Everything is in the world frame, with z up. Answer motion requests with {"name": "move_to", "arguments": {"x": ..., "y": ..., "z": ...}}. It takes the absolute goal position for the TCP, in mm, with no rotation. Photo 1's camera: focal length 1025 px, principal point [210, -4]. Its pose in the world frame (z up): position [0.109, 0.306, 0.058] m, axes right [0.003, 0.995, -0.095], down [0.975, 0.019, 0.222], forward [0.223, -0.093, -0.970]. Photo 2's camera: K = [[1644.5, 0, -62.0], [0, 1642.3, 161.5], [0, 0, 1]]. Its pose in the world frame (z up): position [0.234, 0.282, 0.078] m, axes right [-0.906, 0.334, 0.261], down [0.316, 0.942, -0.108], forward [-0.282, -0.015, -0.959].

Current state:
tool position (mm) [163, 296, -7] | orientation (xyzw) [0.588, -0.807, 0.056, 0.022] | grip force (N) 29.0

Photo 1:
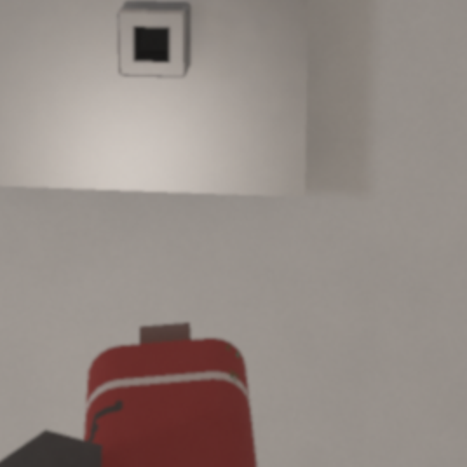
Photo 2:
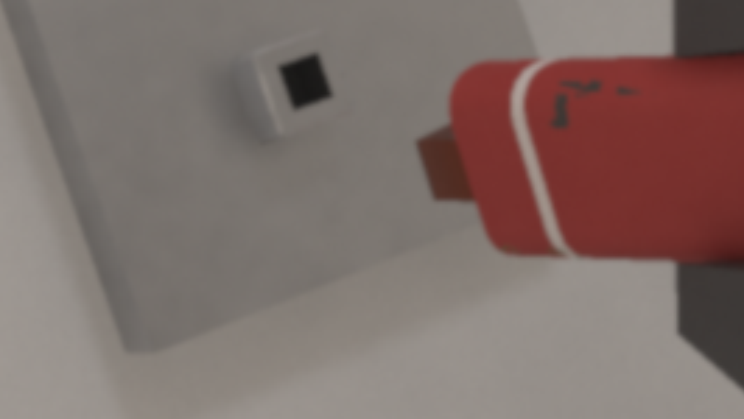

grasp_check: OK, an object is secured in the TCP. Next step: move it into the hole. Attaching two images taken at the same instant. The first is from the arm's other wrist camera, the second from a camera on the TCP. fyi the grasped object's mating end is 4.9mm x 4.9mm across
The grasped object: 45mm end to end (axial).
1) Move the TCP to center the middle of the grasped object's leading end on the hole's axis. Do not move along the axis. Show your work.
Now at [163, 296, -7]
Move by [-17, -8, 0]
x: 163 - 17 = 146
y: 296 - 8 = 288
z: -7 + 0 = -7
Answer: {"name": "move_to", "arguments": {"x": 146, "y": 288, "z": -7}}
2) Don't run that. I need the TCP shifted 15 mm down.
{"name": "move_to", "arguments": {"x": 163, "y": 296, "z": -22}}
